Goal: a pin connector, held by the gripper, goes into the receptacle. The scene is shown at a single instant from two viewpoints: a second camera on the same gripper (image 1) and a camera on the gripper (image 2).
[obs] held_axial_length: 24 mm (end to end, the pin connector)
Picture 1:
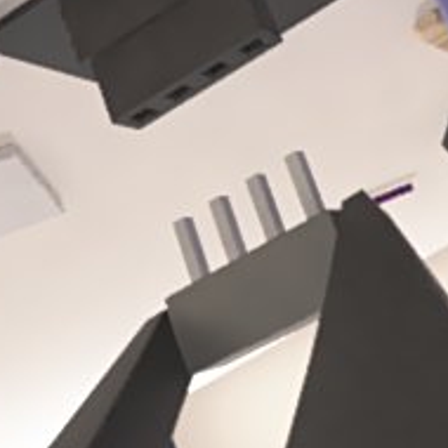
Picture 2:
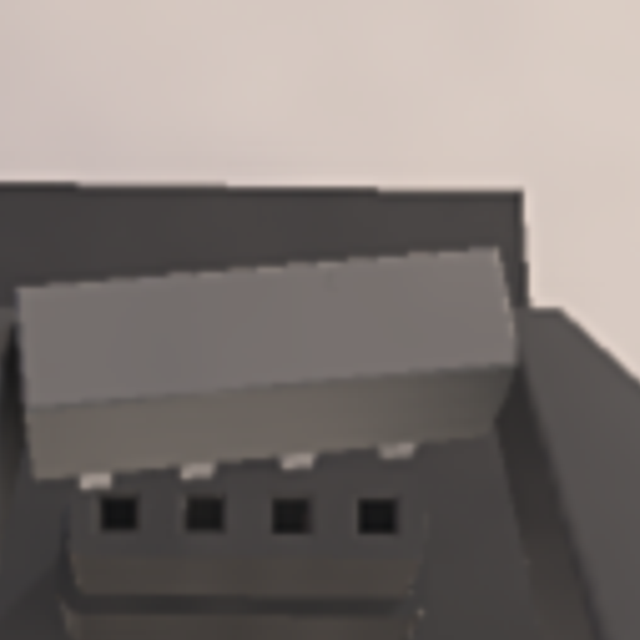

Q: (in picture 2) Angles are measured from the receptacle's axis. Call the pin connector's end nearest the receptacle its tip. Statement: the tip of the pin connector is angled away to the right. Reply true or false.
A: false

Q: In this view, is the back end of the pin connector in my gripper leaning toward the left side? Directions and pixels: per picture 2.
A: No

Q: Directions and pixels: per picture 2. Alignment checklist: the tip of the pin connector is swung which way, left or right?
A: left

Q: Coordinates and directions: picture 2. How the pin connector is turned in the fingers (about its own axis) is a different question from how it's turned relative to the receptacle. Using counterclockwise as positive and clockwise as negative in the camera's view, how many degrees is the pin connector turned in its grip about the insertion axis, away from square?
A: +8°

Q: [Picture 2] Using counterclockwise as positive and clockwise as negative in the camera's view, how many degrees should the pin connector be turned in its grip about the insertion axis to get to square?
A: -8°

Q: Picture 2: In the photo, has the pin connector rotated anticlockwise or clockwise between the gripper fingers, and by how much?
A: It has rotated 8° anticlockwise between the fingers.

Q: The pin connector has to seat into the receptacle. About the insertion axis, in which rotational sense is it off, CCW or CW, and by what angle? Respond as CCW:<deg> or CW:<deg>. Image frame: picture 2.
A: CCW:8

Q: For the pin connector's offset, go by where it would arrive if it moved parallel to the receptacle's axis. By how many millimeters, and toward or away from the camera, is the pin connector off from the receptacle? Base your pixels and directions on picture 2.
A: 2.9 mm toward the camera.
